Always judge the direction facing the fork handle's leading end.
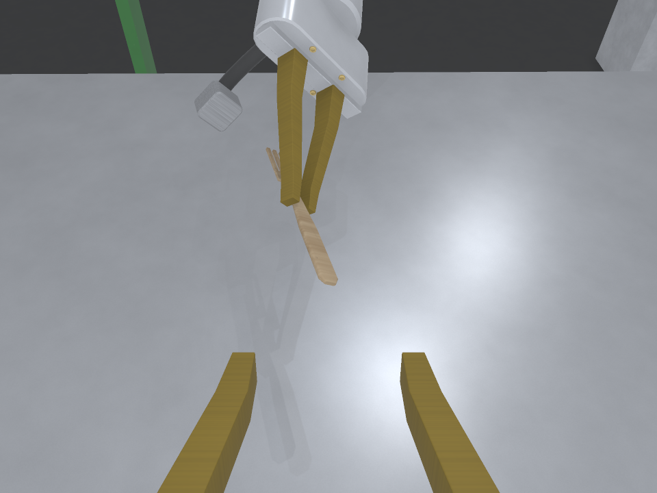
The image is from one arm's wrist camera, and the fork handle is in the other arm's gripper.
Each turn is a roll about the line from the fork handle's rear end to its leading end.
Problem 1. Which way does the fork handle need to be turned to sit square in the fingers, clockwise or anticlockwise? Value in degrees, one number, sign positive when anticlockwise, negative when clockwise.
-16
